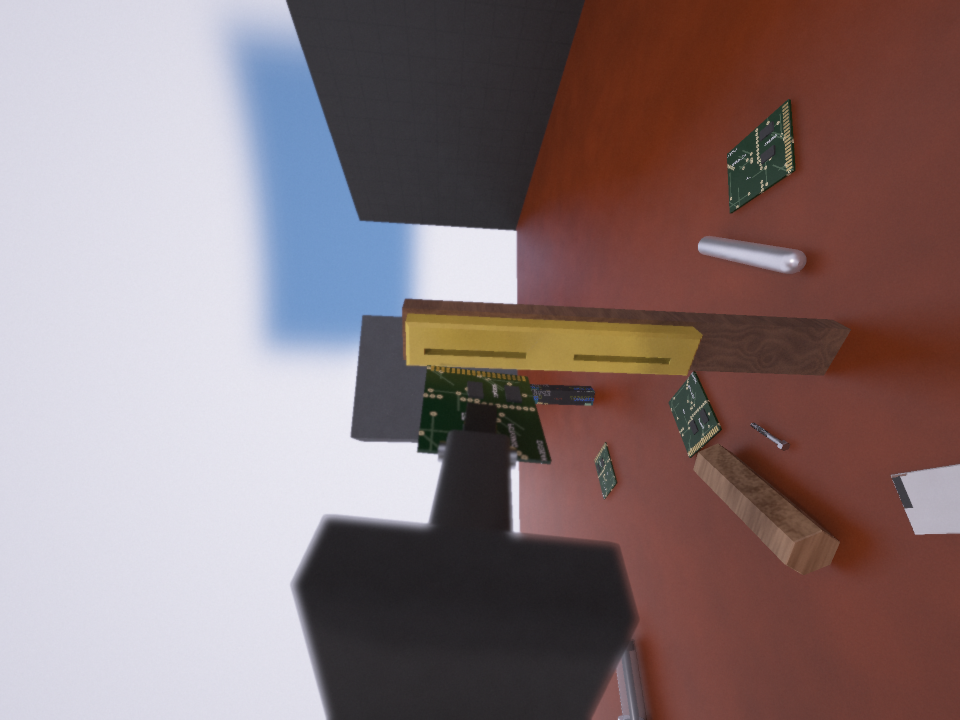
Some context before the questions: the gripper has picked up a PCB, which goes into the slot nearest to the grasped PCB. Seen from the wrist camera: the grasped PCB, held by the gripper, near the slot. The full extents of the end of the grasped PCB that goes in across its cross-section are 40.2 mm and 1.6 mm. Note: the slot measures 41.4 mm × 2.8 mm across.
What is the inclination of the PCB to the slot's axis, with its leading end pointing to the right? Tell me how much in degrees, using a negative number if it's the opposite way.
0
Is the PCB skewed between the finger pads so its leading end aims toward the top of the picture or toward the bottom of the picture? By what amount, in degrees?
0 deg
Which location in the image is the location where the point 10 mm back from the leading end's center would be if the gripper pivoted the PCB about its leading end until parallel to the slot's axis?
(479, 386)
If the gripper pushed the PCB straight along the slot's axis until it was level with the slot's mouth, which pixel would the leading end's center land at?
(477, 362)
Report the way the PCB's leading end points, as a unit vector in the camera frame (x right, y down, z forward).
[-0.05, -0.50, 0.86]
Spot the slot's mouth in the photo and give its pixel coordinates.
(475, 353)
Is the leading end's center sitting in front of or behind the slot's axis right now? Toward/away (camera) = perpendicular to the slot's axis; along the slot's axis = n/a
behind
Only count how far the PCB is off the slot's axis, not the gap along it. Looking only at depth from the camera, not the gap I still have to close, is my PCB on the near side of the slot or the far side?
It's on the far side.
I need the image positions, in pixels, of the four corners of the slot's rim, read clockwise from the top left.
(424, 348), (526, 352), (525, 358), (424, 354)
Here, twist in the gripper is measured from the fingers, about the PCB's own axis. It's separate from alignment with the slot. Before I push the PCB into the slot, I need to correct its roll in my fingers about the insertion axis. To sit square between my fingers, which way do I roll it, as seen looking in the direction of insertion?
Counterclockwise
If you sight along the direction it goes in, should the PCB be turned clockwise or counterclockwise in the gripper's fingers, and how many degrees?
Counterclockwise, 5 degrees
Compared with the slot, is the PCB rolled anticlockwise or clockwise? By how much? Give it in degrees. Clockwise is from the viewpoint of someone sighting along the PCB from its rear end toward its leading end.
5 deg clockwise
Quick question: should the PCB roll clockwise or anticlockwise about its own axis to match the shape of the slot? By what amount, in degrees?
5 deg anticlockwise
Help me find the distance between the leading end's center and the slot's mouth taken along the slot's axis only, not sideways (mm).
7
